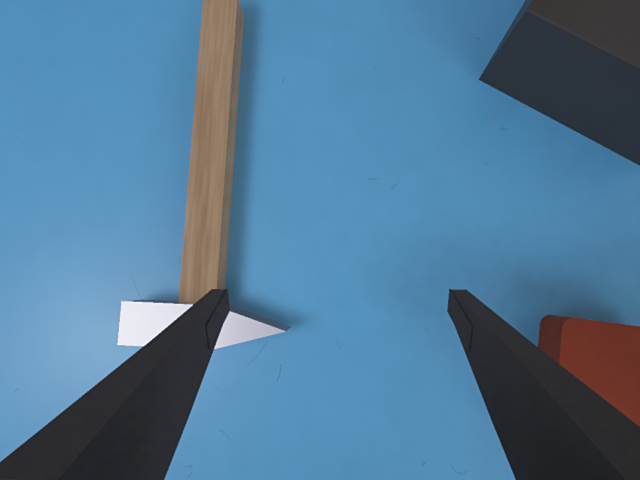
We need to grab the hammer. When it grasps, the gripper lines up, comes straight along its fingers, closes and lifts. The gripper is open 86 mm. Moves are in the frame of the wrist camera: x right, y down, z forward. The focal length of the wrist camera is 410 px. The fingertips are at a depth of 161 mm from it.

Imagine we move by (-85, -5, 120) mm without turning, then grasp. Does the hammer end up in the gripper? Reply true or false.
true

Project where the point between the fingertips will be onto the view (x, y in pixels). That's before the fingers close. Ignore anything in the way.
(206, 266)

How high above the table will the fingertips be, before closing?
8 mm

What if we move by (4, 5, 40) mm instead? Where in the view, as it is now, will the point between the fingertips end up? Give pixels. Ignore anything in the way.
(342, 298)

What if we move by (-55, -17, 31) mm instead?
(216, 254)

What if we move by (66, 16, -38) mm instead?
(562, 372)

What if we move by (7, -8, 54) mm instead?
(345, 269)

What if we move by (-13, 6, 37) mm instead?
(306, 300)

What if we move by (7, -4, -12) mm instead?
(359, 294)

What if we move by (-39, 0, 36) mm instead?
(252, 289)

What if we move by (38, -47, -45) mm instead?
(479, 157)
